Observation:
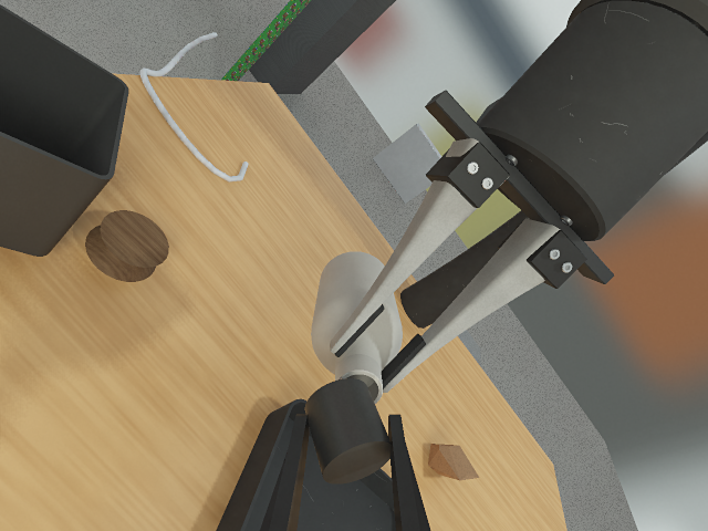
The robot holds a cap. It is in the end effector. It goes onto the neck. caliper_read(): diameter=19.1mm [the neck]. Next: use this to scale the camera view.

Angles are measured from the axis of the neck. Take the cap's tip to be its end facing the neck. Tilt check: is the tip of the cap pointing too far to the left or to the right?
left
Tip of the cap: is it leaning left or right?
Left.
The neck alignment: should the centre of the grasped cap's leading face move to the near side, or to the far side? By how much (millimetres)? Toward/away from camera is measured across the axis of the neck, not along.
0 mm
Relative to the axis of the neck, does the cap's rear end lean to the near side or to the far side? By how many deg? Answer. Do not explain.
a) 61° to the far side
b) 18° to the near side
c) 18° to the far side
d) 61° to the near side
c
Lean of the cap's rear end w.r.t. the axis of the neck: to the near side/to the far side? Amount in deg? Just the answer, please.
Far side, 18°
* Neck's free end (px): (358, 390)
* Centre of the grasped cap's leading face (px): (337, 399)
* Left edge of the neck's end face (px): (334, 391)
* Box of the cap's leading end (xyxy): [304, 377, 367, 419]
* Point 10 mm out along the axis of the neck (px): (359, 408)
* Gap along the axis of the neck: 5 mm
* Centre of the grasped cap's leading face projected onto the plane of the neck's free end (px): (337, 390)
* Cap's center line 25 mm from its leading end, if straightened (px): (334, 451)
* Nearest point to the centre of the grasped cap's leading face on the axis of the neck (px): (359, 400)
